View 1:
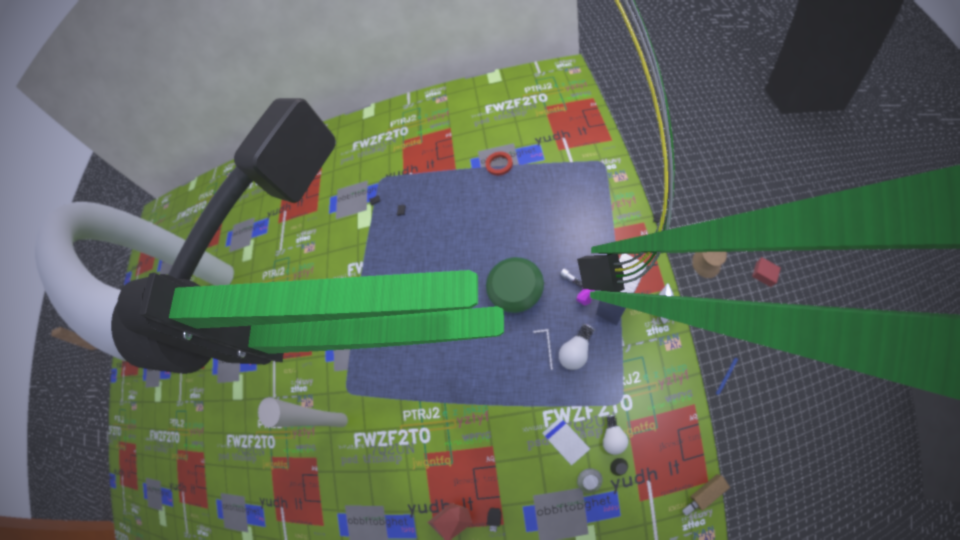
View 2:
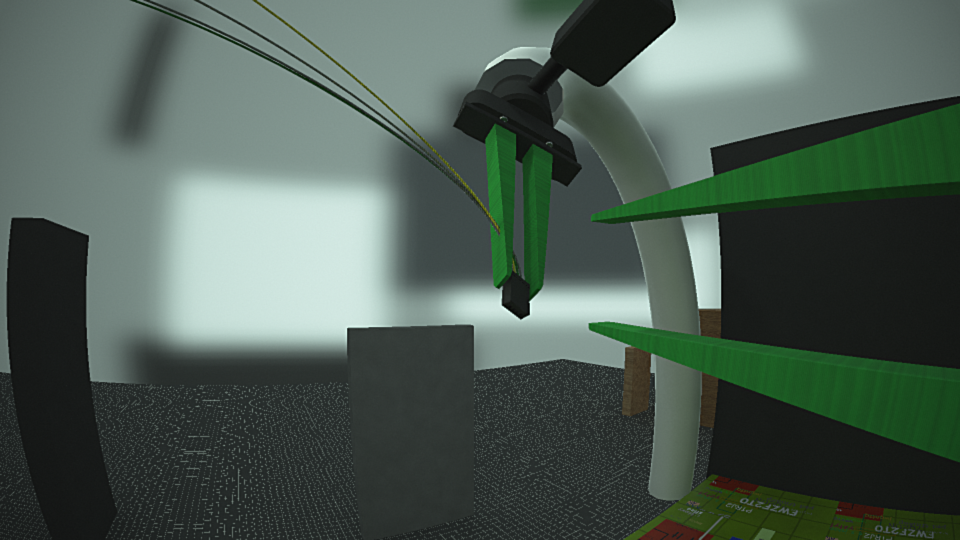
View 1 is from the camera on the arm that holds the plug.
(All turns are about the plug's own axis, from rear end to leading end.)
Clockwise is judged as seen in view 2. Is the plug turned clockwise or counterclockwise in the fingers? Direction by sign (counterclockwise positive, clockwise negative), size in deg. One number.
-17
